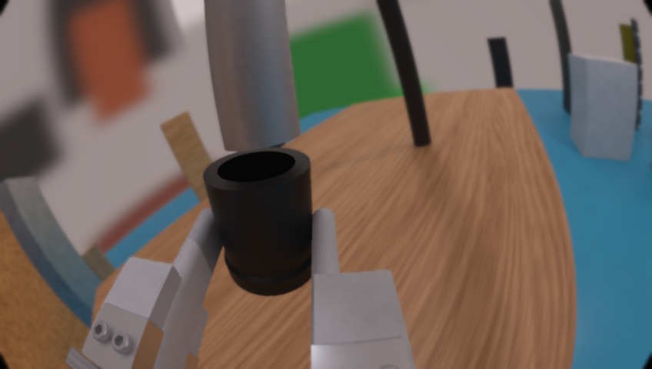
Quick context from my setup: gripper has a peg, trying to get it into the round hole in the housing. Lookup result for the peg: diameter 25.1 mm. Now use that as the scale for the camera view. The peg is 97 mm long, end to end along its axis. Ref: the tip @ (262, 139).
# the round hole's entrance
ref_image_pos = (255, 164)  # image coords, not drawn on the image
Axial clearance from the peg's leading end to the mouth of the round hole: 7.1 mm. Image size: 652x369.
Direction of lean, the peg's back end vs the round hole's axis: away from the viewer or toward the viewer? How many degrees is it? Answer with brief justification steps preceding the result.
If it were straight, the peg would be seen about 75° from end-on
It's seen about 79° from end-on
Its back end leans 79 - 75 = 4° away from the viewer, so its tip points toward the viewer
=> away, 4°

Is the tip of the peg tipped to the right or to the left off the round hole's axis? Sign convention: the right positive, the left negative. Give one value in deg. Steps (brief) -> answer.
Tip at (262, 139)
30 mm back along its center line: (248, 46)
If it were straight, that would be at (256, 44)
The difference has a component of 7.8 px to the left
At about 3.32 px/mm, that's 7.8 / 3.32 = 2.3 mm
Its back end leans asin(2.3 / 30) = 4° that way, so its tip points to the right
=> 4

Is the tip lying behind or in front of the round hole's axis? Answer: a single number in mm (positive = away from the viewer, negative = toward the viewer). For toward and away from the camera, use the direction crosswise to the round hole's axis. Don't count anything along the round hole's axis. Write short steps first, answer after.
Tip at (262, 139), round hole at (255, 164)
Gap along the axis ≈ 7.1 mm
Pushed straight in, it lands at (264, 160)
Its miss has a component of 2.7 px away from the viewer
Scale that way ≈ 1.08 px/mm
Offset = 2.7 / 1.08 = 2.5 mm
=> 2.5

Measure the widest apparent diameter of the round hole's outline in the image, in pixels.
79 px

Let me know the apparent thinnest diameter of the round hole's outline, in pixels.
29 px

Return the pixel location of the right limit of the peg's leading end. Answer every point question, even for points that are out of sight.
(300, 132)

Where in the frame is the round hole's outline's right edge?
(294, 159)

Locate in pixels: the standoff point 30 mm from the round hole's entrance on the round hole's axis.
(247, 67)

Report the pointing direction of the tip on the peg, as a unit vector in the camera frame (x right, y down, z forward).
[0.10, 0.90, 0.41]

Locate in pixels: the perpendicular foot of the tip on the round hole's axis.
(253, 142)
